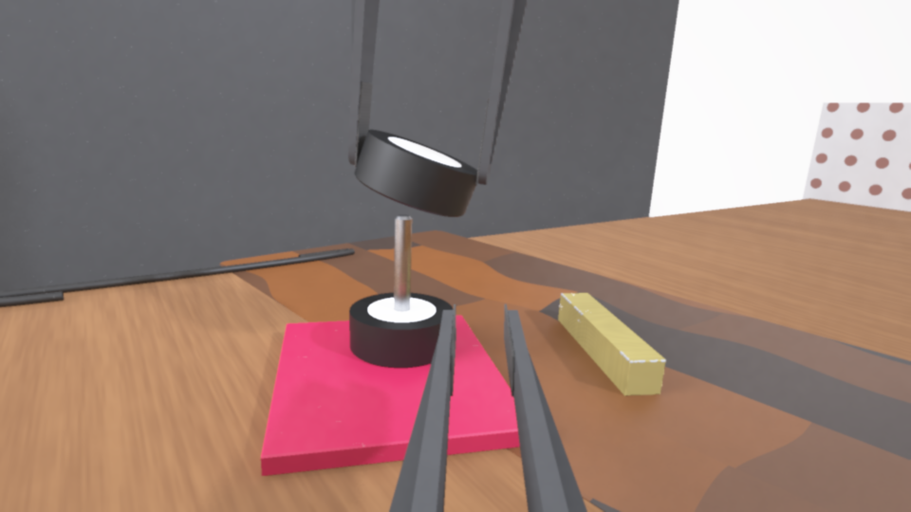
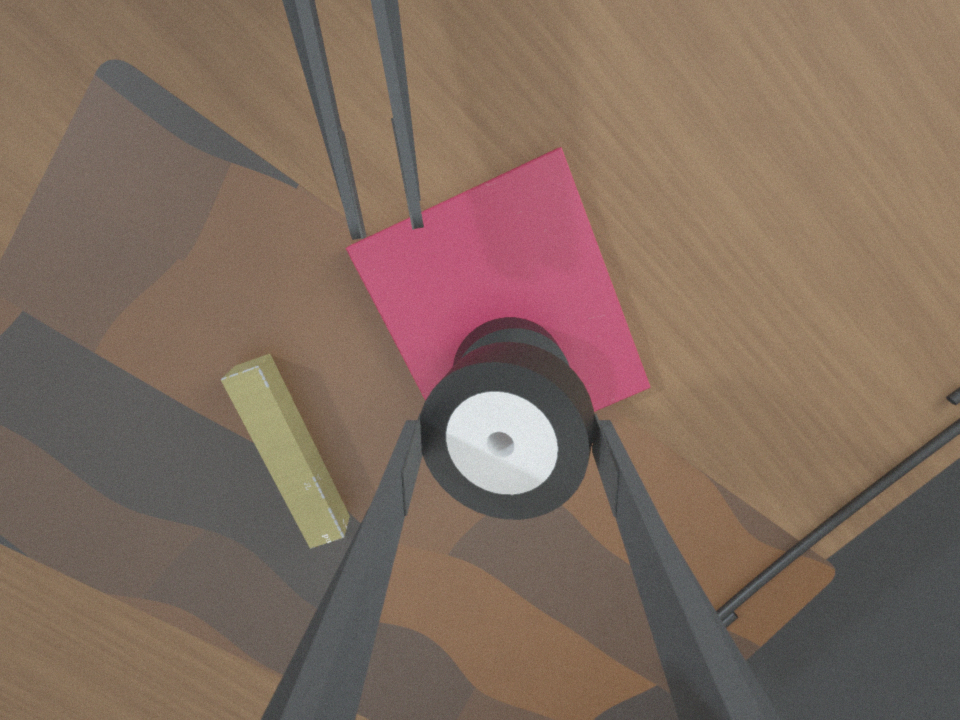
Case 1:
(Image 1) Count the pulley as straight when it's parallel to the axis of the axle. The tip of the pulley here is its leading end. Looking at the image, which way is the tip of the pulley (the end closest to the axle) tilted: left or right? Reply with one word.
left

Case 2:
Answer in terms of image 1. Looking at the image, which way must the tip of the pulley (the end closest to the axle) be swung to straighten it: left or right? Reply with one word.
right

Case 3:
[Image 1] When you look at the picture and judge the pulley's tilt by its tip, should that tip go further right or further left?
The tip should go further right.

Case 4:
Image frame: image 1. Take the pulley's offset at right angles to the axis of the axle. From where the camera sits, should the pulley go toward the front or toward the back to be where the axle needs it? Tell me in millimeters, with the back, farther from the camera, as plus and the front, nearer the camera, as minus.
+12.5 mm

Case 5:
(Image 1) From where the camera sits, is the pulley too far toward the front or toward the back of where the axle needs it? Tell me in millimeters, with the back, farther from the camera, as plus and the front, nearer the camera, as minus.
-12.5 mm

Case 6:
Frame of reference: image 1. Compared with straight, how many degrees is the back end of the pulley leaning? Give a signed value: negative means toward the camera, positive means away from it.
-4°

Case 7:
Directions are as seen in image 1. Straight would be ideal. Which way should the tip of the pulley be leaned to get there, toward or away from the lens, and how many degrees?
Toward the lens, 4°

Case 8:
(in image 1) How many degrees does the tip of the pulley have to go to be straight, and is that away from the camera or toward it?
4°, toward the camera

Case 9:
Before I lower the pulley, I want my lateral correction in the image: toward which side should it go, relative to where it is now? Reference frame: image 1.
The left.

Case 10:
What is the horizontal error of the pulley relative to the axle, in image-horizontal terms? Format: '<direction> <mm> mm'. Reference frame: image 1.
right 2.5 mm

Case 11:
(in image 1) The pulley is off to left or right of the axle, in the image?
Right
